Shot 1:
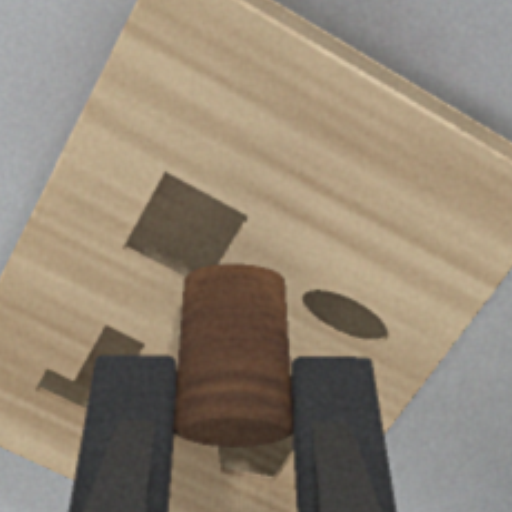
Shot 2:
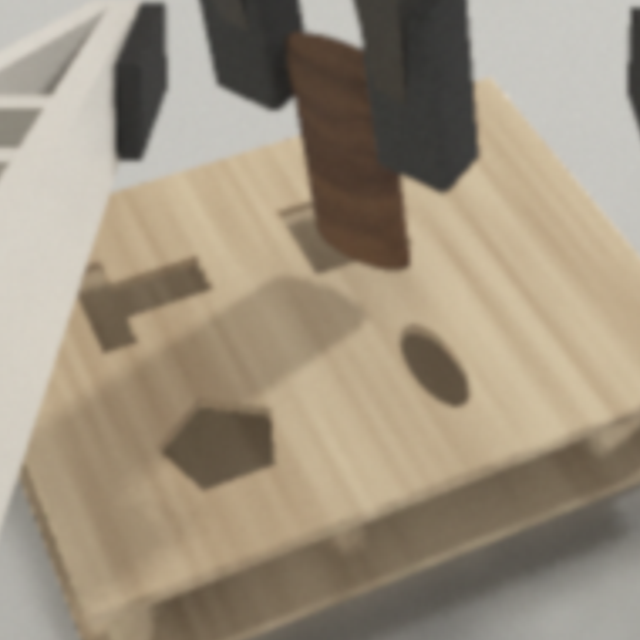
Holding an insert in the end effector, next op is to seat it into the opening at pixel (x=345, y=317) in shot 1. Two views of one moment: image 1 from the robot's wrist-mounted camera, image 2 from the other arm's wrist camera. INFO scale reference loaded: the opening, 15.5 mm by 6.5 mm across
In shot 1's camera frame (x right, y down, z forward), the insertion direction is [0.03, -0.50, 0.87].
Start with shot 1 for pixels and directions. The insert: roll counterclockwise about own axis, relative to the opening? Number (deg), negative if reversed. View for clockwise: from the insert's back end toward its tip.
29
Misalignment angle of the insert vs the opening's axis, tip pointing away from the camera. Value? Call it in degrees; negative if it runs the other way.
-8
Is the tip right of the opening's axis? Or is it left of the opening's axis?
left
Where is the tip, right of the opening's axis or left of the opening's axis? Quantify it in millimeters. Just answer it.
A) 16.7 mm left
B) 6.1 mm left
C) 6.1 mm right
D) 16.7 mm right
A
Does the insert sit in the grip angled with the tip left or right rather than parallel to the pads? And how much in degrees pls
0°
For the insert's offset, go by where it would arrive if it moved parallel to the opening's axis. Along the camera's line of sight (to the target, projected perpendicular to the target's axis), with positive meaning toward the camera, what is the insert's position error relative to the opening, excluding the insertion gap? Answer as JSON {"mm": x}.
{"mm": 9.6}
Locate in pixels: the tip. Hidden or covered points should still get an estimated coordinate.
(234, 278)
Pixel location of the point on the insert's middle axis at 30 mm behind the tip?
(233, 406)
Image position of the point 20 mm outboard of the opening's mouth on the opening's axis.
(354, 382)
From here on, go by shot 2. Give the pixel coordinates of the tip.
(363, 246)
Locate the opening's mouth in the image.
(434, 364)
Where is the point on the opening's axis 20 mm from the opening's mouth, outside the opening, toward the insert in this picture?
(432, 246)
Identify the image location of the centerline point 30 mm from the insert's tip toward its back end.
(339, 84)
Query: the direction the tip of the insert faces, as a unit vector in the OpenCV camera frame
[0.08, 0.74, 0.67]
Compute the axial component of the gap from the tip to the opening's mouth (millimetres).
4.5 mm
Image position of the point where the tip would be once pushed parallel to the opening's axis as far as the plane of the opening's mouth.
(364, 271)
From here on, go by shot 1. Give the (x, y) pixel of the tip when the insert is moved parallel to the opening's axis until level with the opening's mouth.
(235, 266)
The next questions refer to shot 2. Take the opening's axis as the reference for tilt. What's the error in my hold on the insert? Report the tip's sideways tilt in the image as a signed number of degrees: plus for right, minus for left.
4°
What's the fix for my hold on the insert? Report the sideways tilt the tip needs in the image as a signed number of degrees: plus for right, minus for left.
-4°
